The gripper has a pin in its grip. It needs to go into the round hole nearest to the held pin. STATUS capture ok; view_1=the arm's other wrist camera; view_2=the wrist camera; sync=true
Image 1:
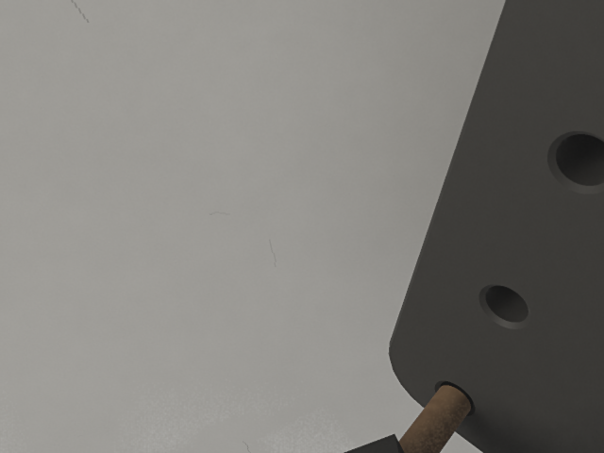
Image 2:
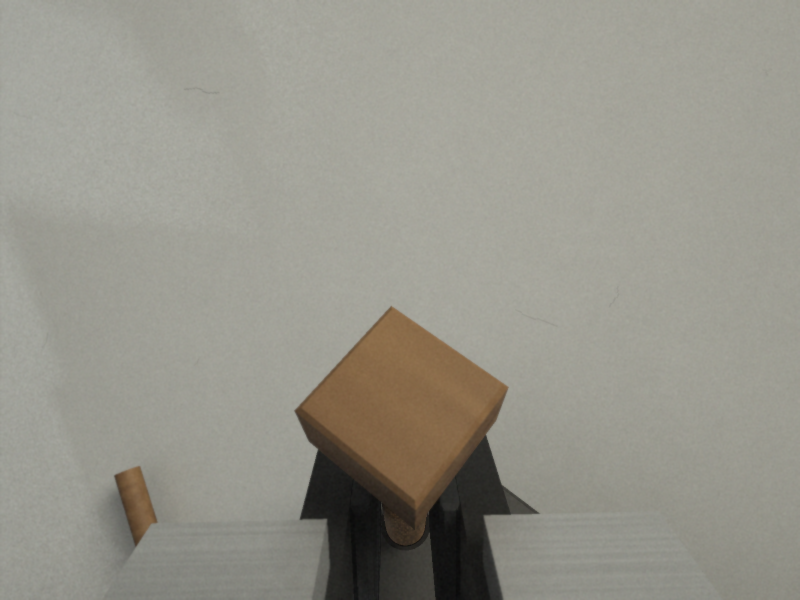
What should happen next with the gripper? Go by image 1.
It's lined up and straight, so slide it straight in.
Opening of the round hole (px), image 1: (454, 398)
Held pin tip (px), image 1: (454, 399)
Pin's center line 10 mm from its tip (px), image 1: (427, 435)
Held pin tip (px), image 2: (405, 524)
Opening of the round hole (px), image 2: (405, 523)
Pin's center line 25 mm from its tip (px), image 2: (404, 491)
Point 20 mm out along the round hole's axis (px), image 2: (404, 498)
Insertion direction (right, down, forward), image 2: [0.01, 0.51, 0.86]
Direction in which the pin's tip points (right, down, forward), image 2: [0.01, 0.50, 0.86]
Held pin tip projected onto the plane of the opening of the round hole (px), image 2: (405, 524)
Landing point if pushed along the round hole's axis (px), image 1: (455, 398)
